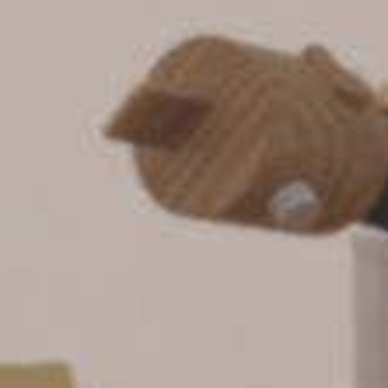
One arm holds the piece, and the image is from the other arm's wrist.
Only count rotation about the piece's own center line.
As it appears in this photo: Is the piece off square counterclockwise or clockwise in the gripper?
Clockwise
